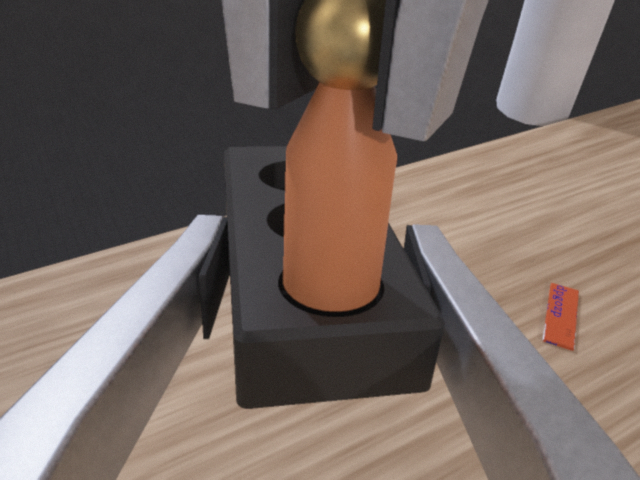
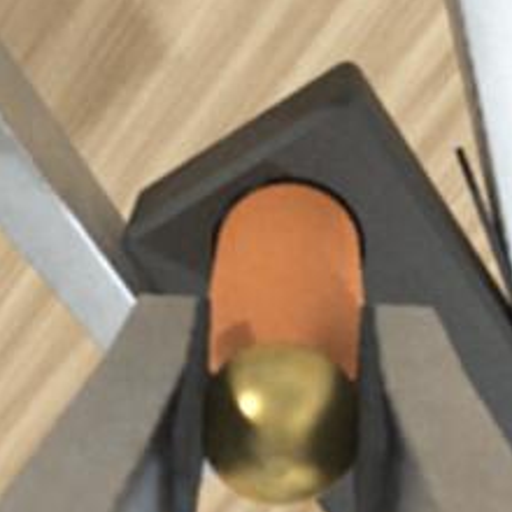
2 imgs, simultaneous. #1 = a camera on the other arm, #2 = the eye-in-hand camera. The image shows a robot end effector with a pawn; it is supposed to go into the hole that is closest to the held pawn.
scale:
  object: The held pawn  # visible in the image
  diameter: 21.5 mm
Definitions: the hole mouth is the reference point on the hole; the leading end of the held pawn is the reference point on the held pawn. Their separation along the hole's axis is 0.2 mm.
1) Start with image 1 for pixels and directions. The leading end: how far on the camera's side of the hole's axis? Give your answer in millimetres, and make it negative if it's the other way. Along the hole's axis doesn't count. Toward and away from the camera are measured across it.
0.0
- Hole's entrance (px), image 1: [331, 283]
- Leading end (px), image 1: [331, 282]
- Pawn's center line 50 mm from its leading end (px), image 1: [349, 51]
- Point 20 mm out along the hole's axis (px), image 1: [337, 203]
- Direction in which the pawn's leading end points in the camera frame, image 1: [-0.05, 0.86, 0.51]
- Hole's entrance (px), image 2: [288, 249]
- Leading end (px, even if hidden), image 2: [288, 249]
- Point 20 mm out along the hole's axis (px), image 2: [285, 303]
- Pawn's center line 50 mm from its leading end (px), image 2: [281, 411]
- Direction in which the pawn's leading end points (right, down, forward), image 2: [0.04, -0.44, 0.90]
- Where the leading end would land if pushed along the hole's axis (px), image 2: [288, 249]
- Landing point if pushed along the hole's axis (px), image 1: [331, 283]

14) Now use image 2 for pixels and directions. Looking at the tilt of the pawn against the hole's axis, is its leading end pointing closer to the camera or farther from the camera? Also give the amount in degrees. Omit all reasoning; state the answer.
0°
